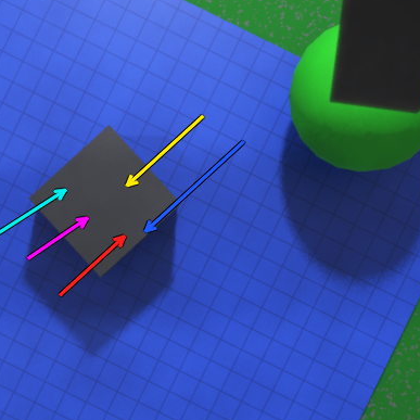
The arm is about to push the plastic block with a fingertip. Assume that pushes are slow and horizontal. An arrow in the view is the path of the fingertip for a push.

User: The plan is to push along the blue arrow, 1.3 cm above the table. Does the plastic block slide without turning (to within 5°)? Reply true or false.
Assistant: false
